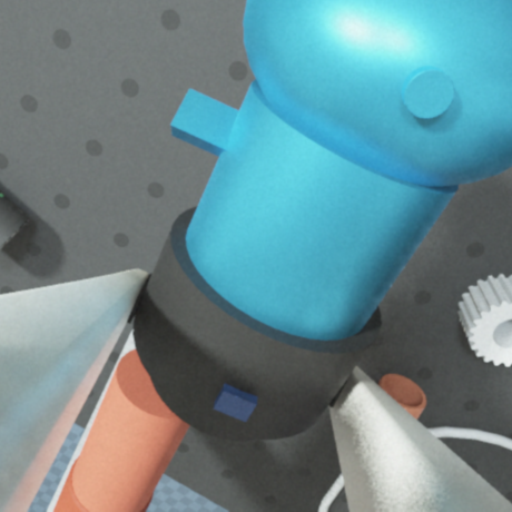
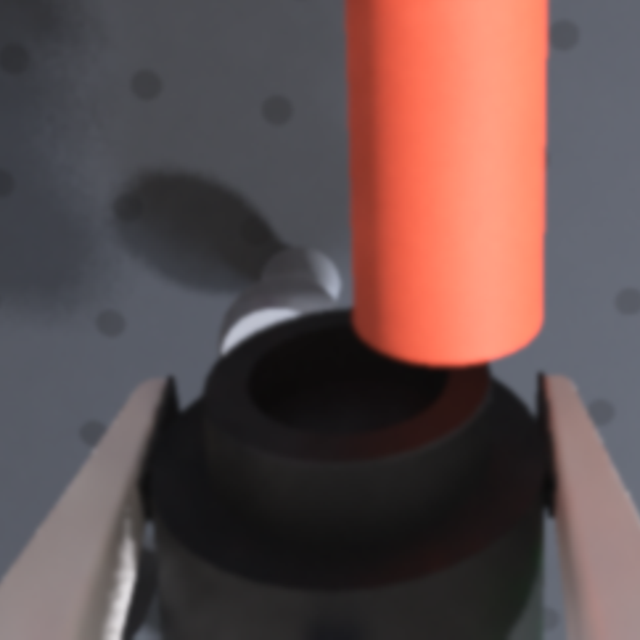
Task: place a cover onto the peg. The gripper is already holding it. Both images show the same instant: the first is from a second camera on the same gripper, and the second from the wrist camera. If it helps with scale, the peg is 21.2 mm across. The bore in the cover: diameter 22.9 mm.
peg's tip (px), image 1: (161, 380)
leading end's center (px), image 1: (218, 379)
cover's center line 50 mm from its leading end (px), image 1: (321, 192)
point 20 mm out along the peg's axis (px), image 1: (192, 316)
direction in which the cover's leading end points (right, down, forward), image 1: [-0.39, 0.79, 0.47]
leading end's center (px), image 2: (349, 374)
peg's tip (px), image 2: (447, 313)
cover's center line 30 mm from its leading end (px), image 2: (355, 600)
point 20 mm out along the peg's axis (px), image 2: (448, 470)
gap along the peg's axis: 7 mm
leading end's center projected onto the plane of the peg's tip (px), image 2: (347, 317)
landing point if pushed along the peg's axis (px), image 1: (206, 400)
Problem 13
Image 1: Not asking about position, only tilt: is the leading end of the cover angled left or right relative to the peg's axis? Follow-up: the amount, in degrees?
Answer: 0 degrees
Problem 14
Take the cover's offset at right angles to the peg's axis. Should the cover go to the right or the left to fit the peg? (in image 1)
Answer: It should go to the left.
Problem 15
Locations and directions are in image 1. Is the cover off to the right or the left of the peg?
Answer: It's off to the right.
